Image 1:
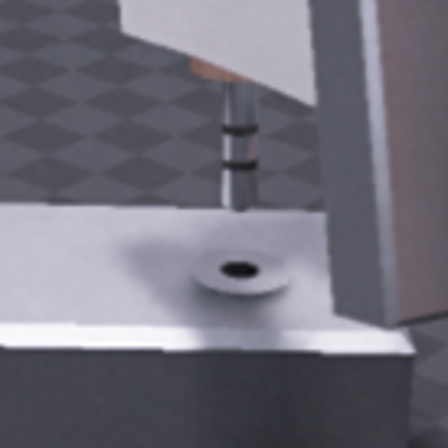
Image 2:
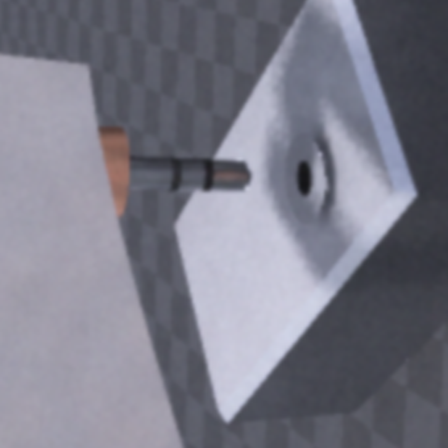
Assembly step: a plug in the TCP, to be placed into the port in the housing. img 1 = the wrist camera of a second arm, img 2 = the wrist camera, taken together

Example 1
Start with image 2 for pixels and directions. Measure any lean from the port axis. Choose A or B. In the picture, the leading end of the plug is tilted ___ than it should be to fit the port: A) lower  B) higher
A
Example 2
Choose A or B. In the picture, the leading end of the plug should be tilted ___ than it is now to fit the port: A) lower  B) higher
B
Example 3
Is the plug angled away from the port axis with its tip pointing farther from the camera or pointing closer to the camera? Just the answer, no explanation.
closer
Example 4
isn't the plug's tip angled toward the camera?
yes
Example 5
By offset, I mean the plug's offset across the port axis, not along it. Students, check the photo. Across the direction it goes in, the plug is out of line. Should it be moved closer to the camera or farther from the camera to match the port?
Closer
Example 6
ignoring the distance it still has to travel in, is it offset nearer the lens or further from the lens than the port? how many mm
further from the lens, 0.6 mm
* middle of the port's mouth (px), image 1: (240, 270)
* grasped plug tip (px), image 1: (240, 208)
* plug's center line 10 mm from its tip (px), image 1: (239, 108)
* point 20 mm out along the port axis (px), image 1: (252, 79)
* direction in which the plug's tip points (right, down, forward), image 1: [0.00, 0.99, 0.17]
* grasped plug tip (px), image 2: (247, 176)
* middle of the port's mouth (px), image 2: (304, 178)
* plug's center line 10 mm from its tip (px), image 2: (156, 173)
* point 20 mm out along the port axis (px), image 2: (127, 185)
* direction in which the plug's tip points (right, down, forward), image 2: [0.99, 0.04, 0.15]
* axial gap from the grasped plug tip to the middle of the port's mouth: 6.3 mm
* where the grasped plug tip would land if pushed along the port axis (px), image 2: (302, 174)
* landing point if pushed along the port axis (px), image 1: (236, 267)
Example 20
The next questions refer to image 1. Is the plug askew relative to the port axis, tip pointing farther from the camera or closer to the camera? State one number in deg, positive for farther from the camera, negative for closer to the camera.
-6
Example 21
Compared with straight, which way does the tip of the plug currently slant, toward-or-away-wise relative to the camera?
Toward the camera
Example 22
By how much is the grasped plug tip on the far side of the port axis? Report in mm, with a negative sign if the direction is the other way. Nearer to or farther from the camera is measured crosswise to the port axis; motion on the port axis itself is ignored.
0.7
